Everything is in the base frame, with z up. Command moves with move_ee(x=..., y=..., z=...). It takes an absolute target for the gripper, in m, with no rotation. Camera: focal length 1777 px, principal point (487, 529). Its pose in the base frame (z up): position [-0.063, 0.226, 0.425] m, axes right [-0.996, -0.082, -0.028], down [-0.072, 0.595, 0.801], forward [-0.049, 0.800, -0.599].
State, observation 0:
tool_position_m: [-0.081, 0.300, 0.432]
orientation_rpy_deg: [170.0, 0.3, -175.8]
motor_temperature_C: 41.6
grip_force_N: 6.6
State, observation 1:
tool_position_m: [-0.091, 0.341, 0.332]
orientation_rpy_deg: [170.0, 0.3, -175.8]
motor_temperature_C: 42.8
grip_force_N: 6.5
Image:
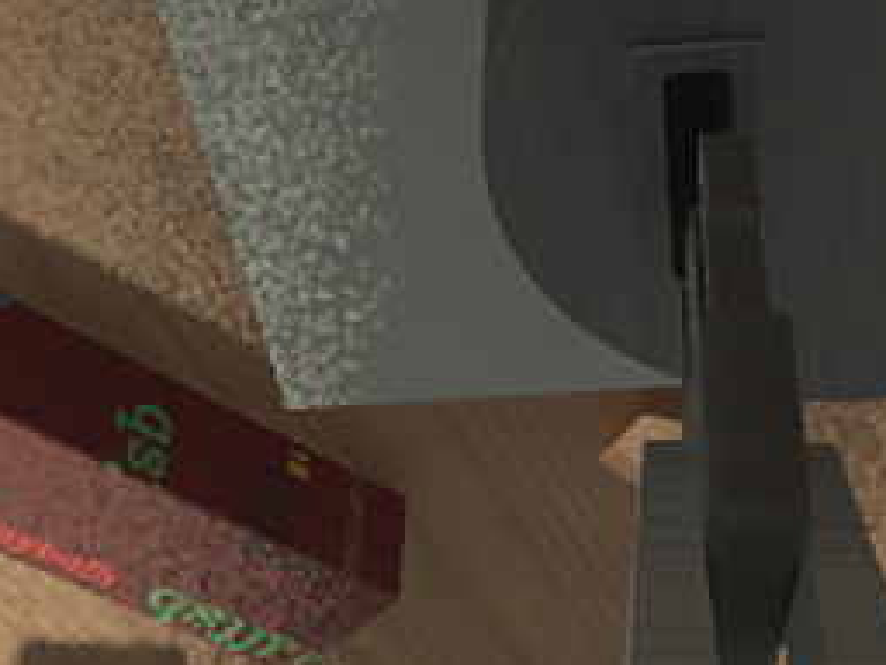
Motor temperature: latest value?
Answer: 42.8 C
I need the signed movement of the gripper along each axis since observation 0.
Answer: [-0.010, 0.041, -0.100]
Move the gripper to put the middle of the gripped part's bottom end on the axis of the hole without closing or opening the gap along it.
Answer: move_ee(x=-0.089, y=0.338, z=0.332)
